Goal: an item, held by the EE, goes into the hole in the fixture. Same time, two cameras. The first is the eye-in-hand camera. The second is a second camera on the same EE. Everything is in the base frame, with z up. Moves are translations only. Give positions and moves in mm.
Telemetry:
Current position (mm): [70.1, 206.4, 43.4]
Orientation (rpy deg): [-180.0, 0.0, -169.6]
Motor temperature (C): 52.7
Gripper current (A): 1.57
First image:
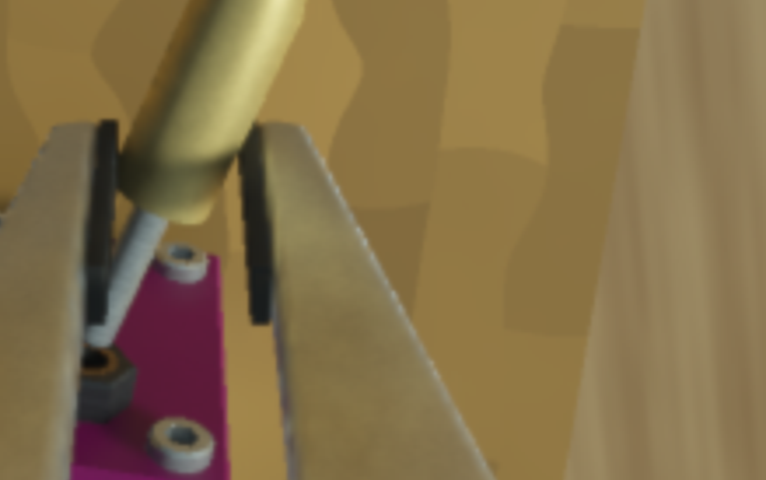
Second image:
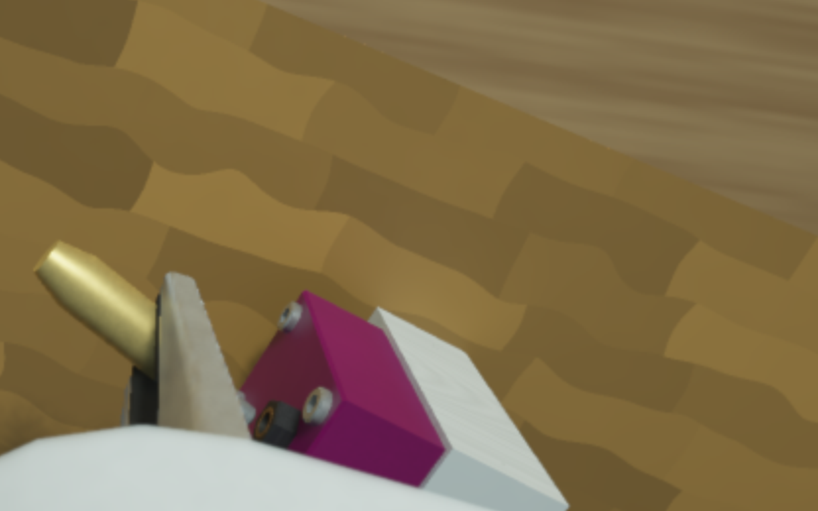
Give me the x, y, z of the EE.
[70.1, 206.4, 43.4]
